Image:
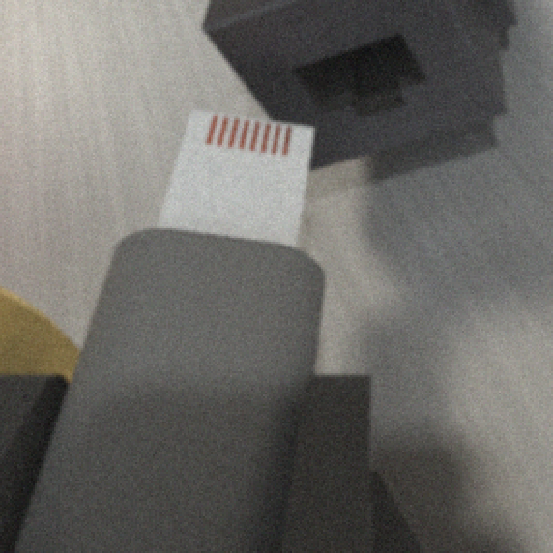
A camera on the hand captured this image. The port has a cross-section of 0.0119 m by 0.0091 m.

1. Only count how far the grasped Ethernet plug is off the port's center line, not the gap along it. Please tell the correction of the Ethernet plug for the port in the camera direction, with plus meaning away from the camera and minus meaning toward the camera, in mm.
-5.4 mm
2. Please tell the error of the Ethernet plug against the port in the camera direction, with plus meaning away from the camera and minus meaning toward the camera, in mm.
+5.4 mm
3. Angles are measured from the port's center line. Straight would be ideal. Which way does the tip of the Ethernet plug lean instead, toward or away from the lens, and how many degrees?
Toward the lens, 4°
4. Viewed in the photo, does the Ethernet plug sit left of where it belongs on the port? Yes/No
Yes
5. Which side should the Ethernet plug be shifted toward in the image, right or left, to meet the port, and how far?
Right, 9.7 mm
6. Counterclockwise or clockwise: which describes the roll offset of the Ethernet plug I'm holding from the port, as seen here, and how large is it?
Clockwise, 34°.
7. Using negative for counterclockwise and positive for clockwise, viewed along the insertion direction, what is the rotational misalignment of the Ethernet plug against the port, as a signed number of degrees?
+34°
